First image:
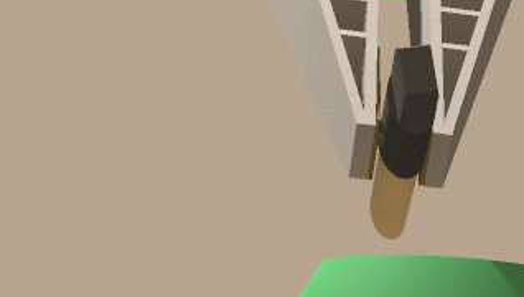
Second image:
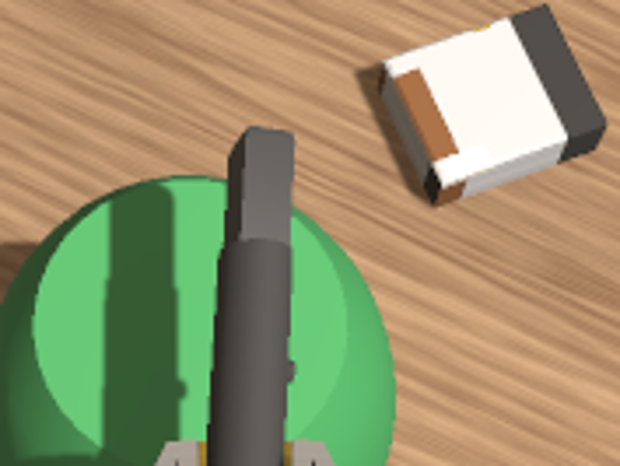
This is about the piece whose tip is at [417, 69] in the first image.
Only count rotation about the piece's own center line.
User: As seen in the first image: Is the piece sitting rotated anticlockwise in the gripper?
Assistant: Yes
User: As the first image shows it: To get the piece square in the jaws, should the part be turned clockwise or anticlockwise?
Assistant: Clockwise
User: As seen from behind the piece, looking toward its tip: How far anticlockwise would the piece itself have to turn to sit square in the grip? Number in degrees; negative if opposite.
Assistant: 13.8
